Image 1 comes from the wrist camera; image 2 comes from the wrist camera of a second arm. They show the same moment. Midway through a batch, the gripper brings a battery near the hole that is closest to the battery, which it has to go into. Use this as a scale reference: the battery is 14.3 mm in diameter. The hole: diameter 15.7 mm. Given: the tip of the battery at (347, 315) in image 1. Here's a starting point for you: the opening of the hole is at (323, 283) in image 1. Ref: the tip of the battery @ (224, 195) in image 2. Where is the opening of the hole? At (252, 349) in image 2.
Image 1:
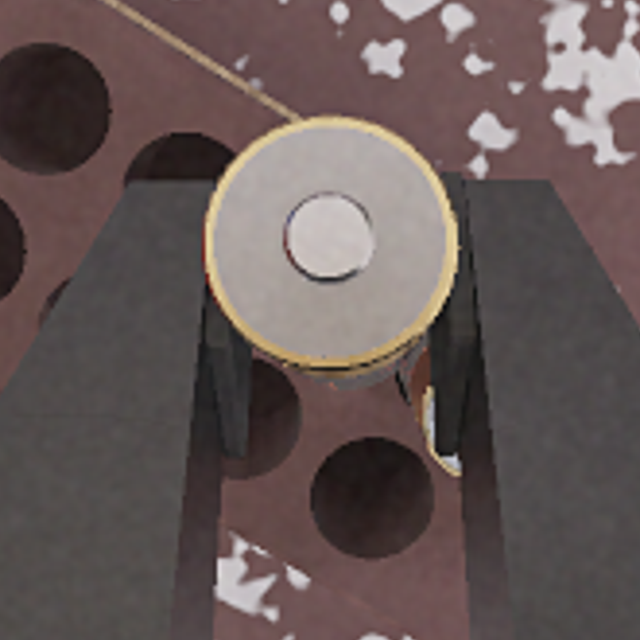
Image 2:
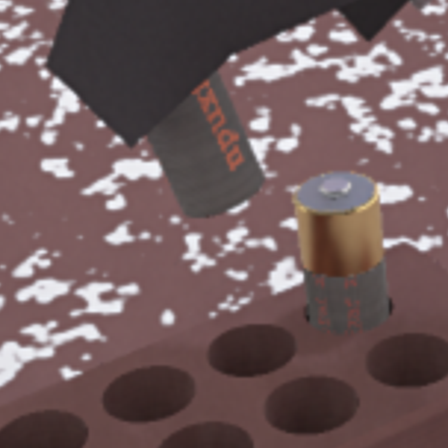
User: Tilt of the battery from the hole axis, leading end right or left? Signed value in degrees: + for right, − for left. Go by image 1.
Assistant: 3.8
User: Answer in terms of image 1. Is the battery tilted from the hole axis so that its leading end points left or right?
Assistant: Right
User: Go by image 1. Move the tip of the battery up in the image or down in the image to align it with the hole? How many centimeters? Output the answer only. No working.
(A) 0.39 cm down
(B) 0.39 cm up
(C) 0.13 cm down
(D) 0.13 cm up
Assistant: C
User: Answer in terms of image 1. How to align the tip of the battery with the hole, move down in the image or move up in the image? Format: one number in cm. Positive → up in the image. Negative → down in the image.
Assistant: -0.13
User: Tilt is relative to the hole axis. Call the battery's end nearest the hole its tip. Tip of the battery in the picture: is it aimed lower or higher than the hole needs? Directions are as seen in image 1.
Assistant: lower
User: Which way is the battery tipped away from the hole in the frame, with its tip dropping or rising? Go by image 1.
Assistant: dropping
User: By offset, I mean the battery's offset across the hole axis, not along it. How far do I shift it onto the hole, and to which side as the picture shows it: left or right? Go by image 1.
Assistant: 1.4 mm to the left
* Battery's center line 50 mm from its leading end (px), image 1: (329, 240)
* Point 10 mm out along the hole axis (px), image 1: (326, 296)
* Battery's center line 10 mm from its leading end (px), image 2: (198, 139)
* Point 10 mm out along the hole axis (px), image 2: (243, 300)
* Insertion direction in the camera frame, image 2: [0.06, 0.74, 0.67]
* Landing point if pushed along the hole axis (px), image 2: (249, 343)
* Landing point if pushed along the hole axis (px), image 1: (335, 272)
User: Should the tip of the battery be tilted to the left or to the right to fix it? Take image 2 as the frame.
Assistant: The tip should be tilted to the left.
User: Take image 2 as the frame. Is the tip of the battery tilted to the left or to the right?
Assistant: The tip is tilted to the right.
